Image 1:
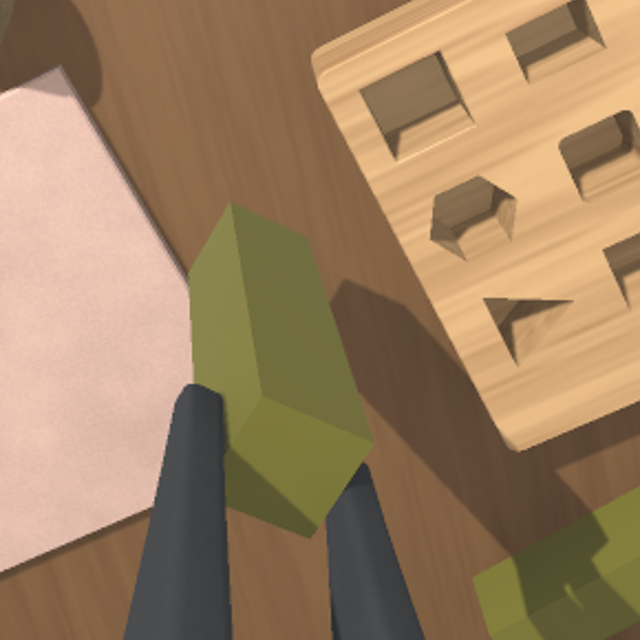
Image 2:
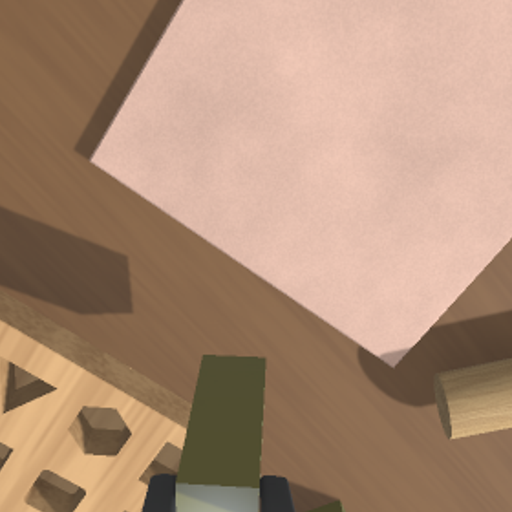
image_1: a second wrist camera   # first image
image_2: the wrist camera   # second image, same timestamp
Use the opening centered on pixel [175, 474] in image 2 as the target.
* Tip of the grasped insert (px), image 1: (247, 255)
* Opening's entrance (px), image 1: (418, 108)
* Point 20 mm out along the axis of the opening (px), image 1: (438, 143)
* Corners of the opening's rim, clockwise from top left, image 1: (359, 90), (440, 51), (475, 125), (396, 162)
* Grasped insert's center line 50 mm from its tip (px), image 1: (277, 416)
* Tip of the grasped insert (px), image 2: (233, 383)
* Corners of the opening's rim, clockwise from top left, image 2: (166, 441), (213, 468), (183, 505), (137, 480)
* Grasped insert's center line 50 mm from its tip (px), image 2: (220, 487)
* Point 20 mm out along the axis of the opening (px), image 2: (171, 510)
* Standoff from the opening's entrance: 13.3 mm
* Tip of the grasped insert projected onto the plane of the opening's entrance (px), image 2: (233, 363)
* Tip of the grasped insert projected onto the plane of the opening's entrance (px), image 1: (246, 225)

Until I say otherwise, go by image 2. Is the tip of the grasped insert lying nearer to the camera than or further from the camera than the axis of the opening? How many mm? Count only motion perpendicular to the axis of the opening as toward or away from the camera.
Nearer, 41.8 mm

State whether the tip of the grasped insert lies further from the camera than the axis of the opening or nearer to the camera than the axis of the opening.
Nearer

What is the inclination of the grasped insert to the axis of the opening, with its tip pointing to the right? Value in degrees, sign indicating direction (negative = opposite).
4

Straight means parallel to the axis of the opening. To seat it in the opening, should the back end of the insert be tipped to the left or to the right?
right

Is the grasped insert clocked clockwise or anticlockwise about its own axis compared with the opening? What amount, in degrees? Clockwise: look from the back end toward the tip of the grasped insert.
Anticlockwise, 34°

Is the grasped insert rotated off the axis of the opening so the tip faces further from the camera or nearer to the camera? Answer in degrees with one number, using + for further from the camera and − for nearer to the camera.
-2

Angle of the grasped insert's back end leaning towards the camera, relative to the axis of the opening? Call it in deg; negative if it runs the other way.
-2

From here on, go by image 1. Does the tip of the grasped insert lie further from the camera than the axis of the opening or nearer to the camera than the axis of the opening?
Further

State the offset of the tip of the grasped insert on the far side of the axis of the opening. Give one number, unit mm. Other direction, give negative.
16.6
